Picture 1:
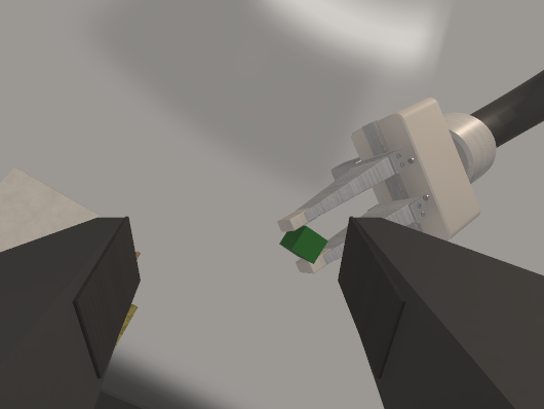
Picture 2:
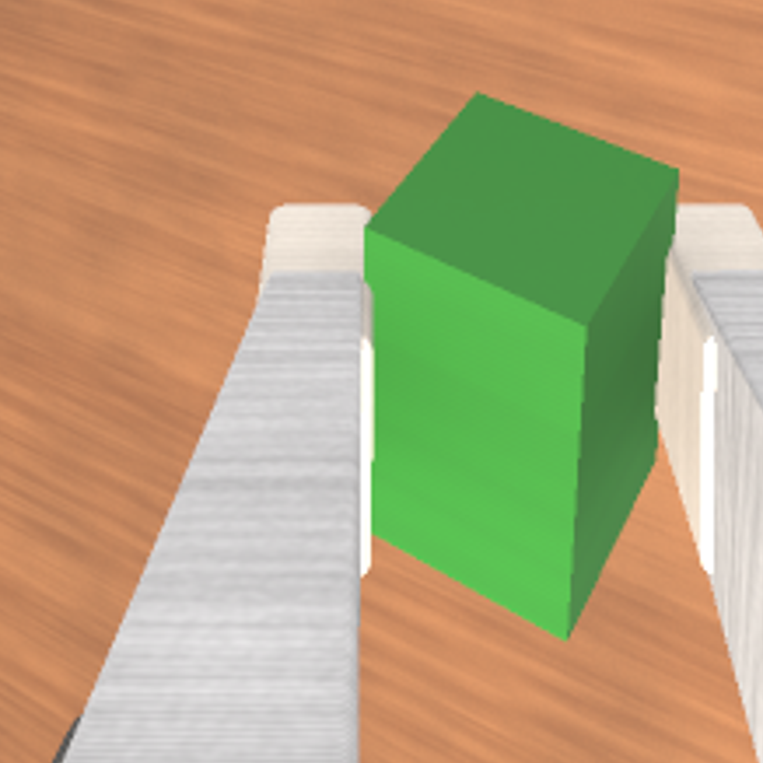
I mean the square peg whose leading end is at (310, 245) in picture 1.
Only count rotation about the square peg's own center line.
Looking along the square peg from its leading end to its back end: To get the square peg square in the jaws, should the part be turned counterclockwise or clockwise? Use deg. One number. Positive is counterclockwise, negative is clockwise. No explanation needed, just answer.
-31
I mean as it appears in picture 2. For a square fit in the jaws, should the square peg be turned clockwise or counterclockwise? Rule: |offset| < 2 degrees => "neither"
Counterclockwise
